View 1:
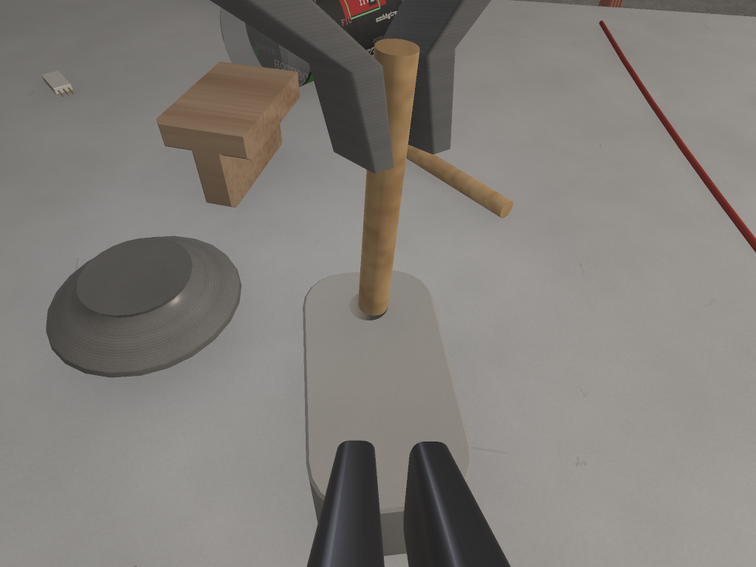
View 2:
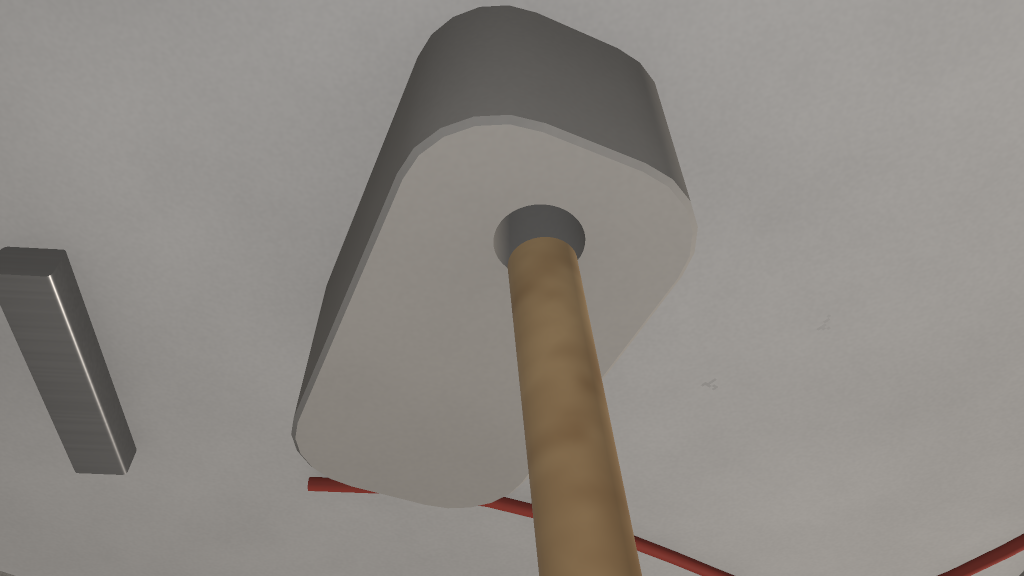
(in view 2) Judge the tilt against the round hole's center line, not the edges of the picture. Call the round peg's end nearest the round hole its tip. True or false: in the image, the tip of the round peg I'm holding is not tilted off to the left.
False
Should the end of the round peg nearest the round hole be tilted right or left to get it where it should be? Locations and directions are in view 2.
right
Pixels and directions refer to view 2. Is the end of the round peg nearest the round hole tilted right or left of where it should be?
left
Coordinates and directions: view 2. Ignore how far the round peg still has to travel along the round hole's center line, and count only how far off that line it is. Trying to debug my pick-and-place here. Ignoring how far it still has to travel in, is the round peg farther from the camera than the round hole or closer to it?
Farther
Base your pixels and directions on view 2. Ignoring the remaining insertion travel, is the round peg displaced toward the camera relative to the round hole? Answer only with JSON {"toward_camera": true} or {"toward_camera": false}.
{"toward_camera": false}
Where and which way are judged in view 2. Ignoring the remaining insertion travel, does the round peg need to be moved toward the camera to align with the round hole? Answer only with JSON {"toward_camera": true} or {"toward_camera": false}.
{"toward_camera": true}
